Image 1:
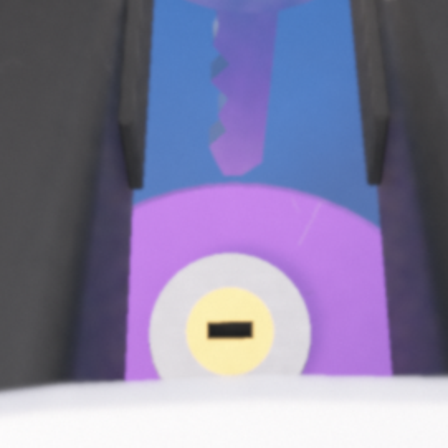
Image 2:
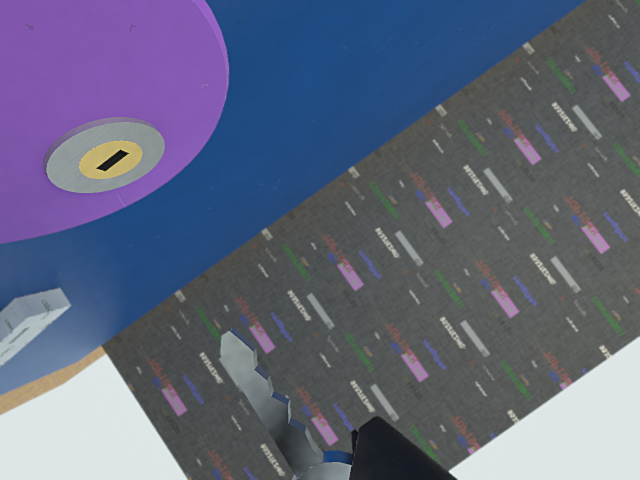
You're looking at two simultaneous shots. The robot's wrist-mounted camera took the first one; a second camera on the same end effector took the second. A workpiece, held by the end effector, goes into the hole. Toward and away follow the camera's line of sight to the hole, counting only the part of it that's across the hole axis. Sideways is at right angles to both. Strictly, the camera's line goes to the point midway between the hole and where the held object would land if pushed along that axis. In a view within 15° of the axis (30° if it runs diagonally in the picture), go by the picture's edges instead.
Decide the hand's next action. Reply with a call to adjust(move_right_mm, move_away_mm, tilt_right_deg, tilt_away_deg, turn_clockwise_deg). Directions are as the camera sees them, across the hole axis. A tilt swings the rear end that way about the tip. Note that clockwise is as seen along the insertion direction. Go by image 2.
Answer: adjust(0.1, 0.0, 2, -1, -1)
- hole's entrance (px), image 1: [230, 330]
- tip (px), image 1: [232, 166]
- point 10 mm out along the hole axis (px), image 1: [230, 298]
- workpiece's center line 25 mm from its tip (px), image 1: [242, 36]
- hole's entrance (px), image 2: [112, 160]
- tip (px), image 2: [227, 331]
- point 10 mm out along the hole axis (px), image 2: [138, 198]
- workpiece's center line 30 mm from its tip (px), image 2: [306, 458]
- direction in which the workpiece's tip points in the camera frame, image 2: [-0.55, -0.83, 0.05]
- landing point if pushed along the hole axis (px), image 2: [111, 160]
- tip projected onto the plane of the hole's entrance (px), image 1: [230, 331]
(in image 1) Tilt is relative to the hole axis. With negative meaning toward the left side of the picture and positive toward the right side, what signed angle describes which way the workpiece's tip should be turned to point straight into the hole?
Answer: +2°
